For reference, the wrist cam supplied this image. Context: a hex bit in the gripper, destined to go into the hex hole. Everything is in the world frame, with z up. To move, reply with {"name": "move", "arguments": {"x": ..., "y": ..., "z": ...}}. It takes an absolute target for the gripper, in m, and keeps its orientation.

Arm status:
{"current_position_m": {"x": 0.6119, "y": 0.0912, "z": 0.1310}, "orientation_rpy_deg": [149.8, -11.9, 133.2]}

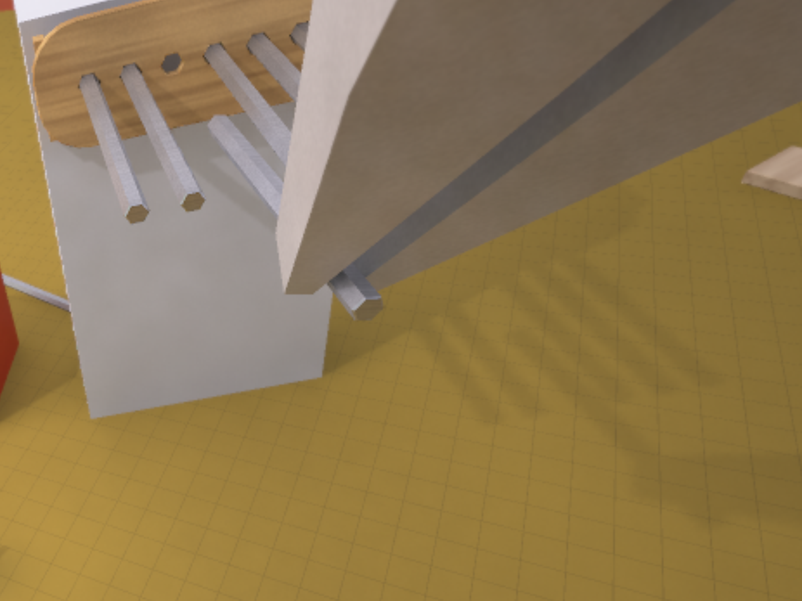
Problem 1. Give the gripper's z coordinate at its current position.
0.1310
